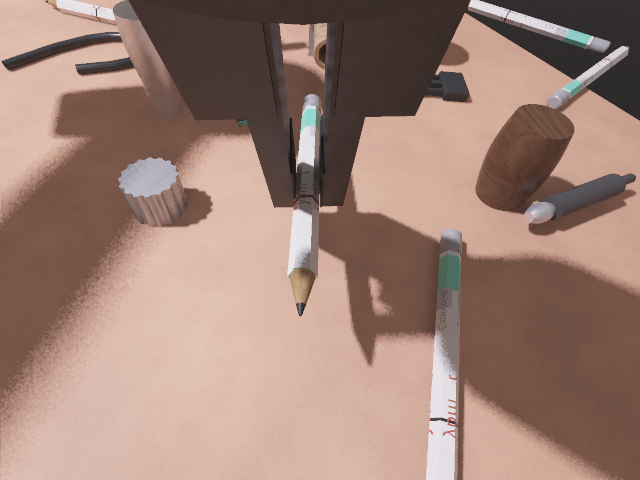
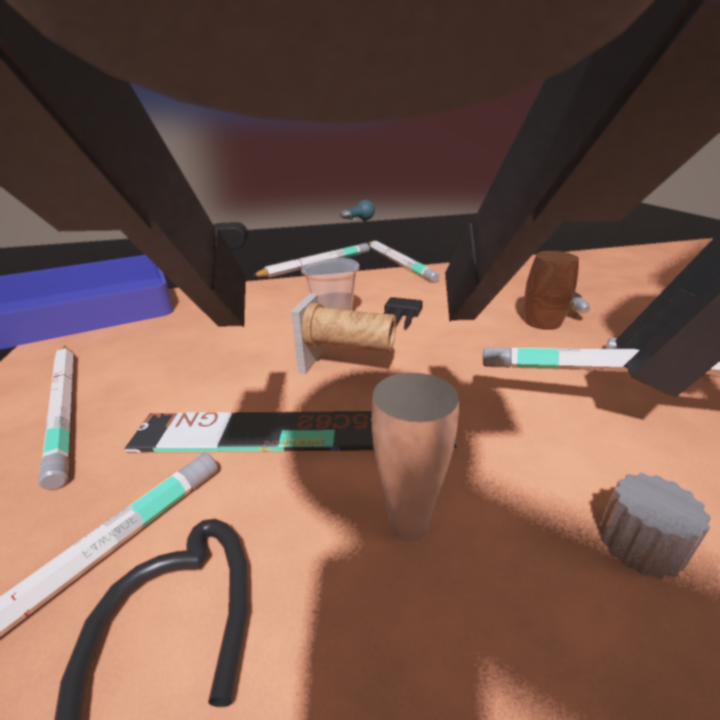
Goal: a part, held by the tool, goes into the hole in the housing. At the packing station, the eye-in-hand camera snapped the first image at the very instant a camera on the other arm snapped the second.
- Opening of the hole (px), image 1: (330, 55)
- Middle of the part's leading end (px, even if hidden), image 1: (312, 102)
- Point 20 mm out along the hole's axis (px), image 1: (331, 72)
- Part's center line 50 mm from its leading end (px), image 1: (309, 155)
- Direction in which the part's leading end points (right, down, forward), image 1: [0.01, -0.72, 0.70]
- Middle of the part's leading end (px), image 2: (482, 357)
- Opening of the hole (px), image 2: (392, 333)
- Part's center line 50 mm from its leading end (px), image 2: (602, 360)
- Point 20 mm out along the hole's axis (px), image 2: (430, 338)
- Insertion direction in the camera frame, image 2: [-0.96, -0.13, 0.26]
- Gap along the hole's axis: 47 mm
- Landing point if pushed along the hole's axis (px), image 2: (387, 345)
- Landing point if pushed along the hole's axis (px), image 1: (312, 56)
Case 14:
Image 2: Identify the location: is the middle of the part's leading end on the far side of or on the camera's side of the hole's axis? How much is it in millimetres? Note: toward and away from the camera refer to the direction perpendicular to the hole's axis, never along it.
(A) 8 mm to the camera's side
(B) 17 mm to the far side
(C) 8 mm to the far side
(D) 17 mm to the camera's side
A
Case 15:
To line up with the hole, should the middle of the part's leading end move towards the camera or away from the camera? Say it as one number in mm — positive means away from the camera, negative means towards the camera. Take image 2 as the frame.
8
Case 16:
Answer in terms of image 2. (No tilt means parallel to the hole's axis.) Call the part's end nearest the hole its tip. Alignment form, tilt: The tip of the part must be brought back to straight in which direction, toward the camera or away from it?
The tip must be brought back 5° toward the camera.
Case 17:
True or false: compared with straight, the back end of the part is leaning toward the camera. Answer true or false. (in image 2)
true
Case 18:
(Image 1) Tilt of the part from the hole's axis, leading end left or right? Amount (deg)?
Right, 1°
